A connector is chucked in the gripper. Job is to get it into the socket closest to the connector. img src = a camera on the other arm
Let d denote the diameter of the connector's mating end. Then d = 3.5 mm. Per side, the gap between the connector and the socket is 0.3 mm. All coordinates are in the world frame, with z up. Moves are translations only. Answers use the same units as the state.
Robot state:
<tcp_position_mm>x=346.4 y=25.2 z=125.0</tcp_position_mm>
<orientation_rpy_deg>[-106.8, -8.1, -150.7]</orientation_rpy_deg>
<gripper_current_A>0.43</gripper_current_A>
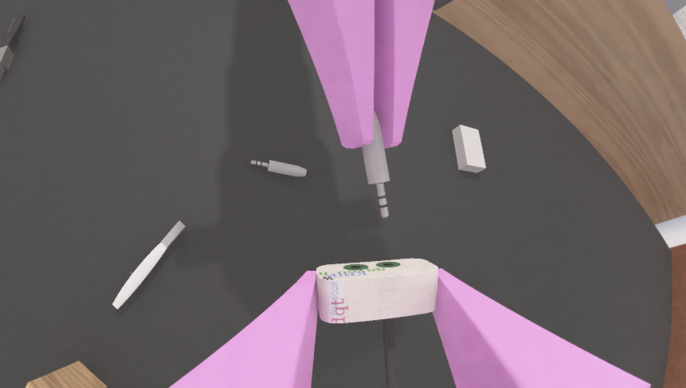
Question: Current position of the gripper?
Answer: x=346.4 y=25.2 z=125.0

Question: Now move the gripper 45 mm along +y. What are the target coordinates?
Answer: x=346.4 y=70.2 z=125.0
